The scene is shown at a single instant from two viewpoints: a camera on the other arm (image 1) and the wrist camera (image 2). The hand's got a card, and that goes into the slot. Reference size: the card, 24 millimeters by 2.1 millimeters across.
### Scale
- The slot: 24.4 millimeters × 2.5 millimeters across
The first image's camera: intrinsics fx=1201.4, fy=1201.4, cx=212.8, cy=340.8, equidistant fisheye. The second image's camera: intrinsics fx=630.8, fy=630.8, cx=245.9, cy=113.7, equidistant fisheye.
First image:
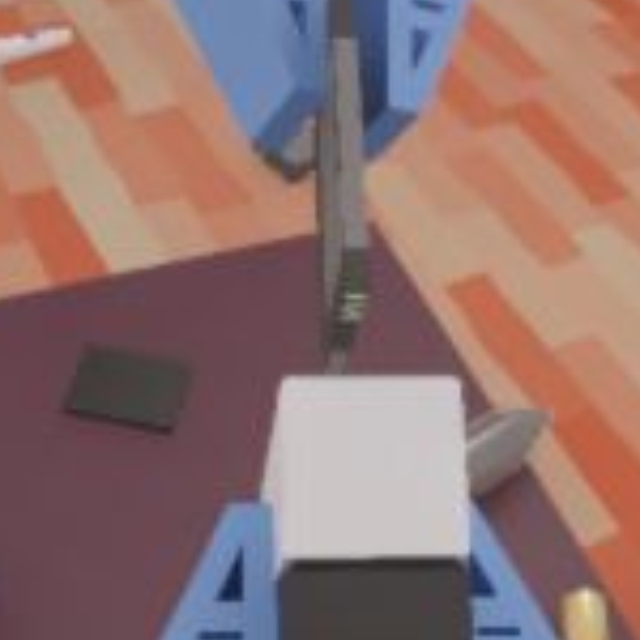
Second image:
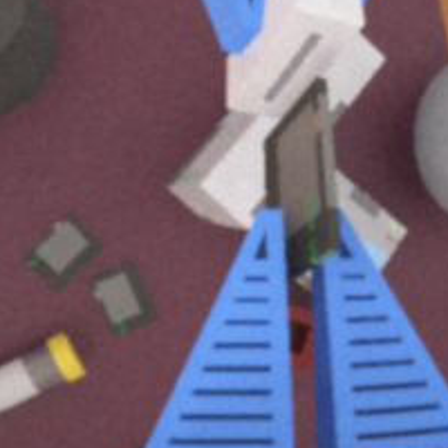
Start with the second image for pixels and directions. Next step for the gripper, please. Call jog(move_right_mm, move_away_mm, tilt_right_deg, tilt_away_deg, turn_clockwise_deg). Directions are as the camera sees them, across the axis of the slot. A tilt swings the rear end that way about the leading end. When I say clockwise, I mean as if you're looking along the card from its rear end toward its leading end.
jog(0.0, 0.1, 0, 0, 0)

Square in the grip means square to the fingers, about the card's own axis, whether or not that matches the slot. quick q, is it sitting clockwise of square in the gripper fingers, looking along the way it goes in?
yes

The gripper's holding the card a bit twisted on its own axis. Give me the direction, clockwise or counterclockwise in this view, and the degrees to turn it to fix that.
Counterclockwise, 20°
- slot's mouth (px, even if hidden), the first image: [346, 436]
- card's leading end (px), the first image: [344, 337]
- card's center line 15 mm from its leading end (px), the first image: [337, 192]
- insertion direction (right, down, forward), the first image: [0.00, 0.94, -0.33]
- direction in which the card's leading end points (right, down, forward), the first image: [0.00, 0.94, -0.33]
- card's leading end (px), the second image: [292, 110]
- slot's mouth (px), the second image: [290, 70]
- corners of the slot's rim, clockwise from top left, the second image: [311, 33], [323, 36], [271, 103], [261, 101]
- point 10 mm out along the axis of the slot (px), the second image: [293, 113]
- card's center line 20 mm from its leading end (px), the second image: [298, 207]
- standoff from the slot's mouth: 9.5 mm
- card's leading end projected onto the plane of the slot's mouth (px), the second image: [290, 70]
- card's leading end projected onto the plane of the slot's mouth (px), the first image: [347, 436]

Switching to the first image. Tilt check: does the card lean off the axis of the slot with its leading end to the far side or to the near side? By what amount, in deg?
0°
